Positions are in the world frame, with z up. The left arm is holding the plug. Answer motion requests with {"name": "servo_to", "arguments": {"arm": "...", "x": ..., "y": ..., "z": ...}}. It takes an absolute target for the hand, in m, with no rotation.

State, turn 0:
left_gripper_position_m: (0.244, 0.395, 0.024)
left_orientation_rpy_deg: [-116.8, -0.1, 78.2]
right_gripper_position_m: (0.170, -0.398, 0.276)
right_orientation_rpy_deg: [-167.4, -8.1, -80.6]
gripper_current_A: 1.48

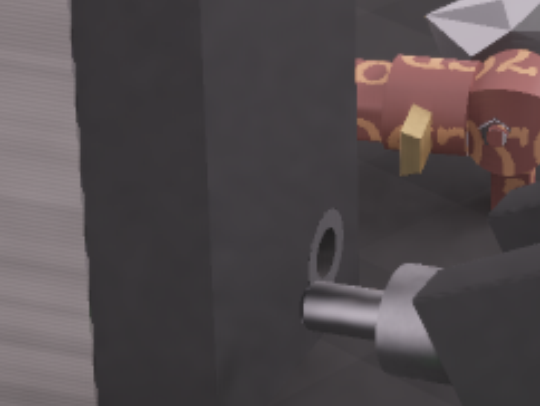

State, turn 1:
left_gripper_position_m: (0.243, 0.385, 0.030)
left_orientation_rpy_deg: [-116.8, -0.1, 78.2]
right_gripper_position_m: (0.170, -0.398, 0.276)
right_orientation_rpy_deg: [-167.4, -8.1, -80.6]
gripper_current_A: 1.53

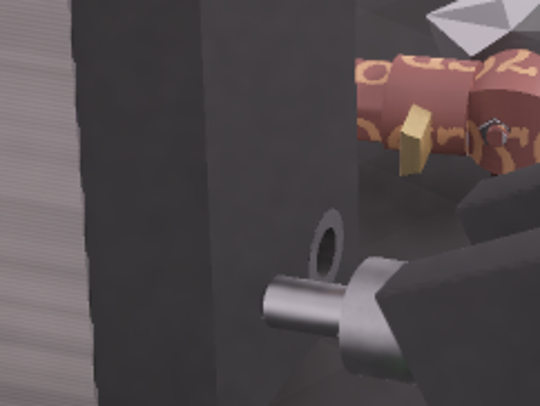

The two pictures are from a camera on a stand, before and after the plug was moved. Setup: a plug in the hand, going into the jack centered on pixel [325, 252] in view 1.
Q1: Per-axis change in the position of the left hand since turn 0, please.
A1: (-0.001, -0.010, 0.006)

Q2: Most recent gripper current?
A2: 1.53 A

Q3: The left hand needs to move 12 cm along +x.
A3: {"name": "servo_to", "arguments": {"arm": "left", "x": 0.363, "y": 0.385, "z": 0.030}}
